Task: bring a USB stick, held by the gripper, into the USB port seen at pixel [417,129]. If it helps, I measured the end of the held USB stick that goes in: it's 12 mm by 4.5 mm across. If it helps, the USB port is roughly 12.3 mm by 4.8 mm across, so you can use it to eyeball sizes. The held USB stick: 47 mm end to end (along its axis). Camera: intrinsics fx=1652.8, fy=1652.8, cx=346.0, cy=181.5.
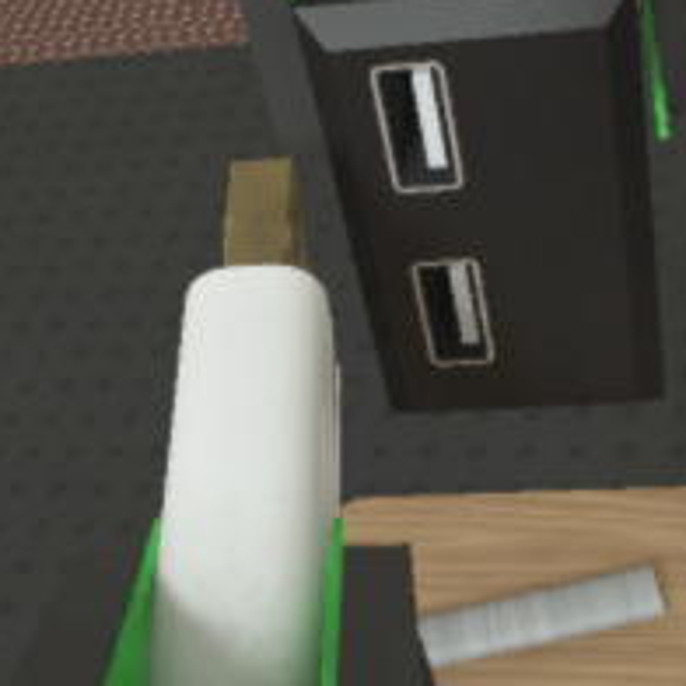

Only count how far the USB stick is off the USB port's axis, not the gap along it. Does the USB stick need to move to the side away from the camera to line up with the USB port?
No

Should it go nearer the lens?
Yes

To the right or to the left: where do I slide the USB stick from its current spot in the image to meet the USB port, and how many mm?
To the right, 10 mm

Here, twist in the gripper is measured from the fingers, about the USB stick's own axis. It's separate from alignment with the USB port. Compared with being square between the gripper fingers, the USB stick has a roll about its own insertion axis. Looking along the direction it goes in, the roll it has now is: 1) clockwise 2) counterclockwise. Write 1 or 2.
2

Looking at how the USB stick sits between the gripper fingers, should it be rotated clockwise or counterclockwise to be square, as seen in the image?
Clockwise

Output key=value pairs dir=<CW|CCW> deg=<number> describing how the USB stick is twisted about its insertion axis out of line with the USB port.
dir=CW deg=4.8

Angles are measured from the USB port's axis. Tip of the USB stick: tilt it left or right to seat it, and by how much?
Right by 4.1°
